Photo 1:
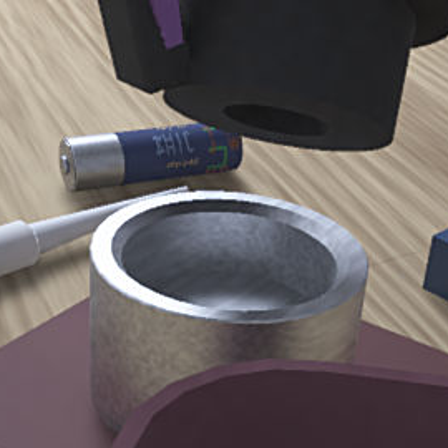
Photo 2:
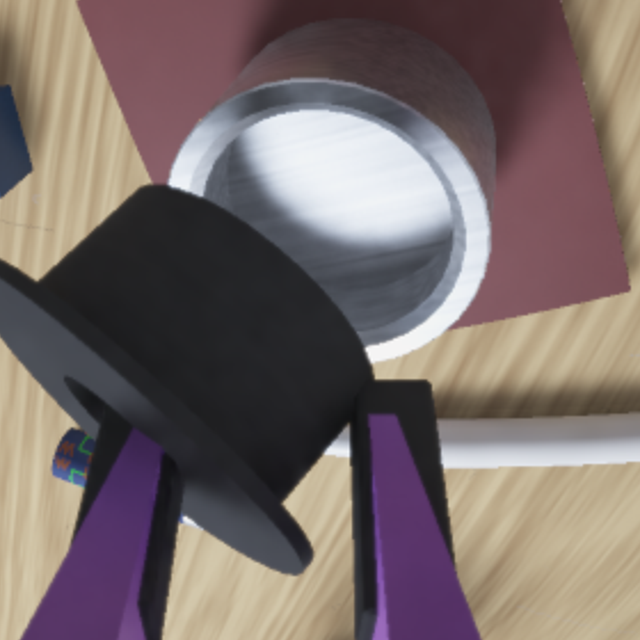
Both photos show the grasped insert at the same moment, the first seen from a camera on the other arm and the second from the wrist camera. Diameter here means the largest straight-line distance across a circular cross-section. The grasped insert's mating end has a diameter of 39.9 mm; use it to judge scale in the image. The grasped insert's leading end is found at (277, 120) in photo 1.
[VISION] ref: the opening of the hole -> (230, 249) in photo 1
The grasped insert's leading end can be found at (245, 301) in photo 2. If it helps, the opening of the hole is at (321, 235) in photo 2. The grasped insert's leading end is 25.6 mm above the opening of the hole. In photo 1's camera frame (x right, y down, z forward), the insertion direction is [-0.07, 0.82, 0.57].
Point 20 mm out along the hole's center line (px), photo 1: (238, 146)
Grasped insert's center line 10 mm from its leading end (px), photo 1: (288, 62)
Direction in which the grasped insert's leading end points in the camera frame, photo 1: [-0.19, 0.98, 0.03]
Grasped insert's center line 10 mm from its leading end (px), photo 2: (193, 357)
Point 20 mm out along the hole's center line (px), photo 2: (289, 310)
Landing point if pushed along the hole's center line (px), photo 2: (293, 207)
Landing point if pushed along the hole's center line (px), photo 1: (264, 254)

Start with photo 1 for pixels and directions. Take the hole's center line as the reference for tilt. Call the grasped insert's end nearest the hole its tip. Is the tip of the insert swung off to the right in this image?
No.

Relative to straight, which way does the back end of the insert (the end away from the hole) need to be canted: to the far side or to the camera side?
Camera side

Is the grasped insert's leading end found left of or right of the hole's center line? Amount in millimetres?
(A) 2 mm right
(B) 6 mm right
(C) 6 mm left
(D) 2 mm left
B

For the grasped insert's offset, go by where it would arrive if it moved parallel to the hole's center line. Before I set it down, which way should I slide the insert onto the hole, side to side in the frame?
Left

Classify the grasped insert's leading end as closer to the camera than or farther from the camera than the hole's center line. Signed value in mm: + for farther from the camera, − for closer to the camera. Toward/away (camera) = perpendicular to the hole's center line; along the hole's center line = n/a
-1

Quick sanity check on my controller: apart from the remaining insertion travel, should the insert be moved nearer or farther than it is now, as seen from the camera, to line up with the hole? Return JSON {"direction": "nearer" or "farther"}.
{"direction": "farther"}
